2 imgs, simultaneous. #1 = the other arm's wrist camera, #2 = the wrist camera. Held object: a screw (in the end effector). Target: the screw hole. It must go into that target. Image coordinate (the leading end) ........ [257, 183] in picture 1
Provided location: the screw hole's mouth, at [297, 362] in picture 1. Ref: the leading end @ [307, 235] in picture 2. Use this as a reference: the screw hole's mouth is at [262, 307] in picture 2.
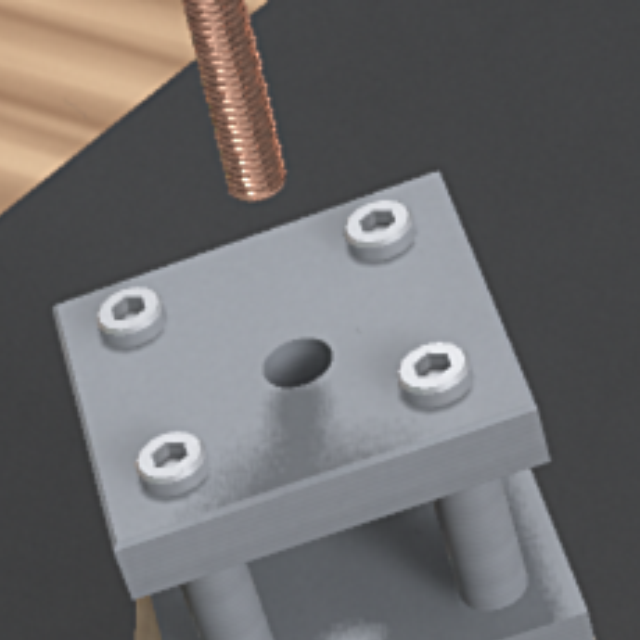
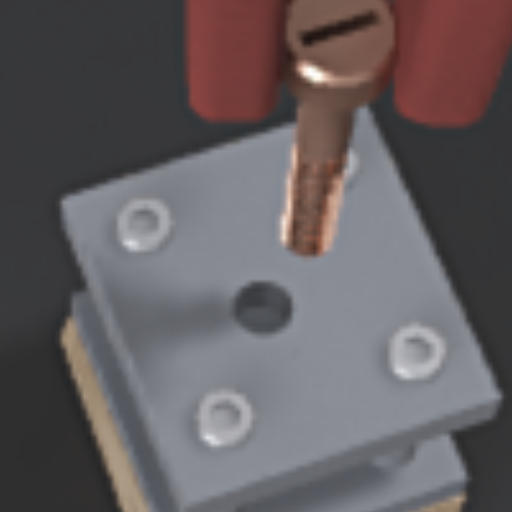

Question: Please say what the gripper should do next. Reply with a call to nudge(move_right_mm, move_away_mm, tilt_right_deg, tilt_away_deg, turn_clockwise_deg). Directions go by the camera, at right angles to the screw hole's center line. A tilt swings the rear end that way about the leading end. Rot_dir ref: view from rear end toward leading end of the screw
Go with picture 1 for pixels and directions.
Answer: nudge(-1.1, -2.6, -3, 1, 0)
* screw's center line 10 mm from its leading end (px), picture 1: [229, 64]
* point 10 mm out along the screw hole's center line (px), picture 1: [263, 254]
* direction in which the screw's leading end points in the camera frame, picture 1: [0.29, 0.63, 0.72]
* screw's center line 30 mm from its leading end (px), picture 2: [336, 50]
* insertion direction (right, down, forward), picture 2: [0.00, 0.20, 0.98]
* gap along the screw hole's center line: 13.9 mm
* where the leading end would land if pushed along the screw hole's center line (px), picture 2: [296, 309]
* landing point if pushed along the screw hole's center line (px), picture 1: [305, 335]

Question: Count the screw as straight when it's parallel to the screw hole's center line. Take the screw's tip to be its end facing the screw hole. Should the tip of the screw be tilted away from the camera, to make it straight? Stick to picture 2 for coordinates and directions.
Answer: No

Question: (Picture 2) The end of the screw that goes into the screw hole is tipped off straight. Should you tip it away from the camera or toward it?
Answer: toward
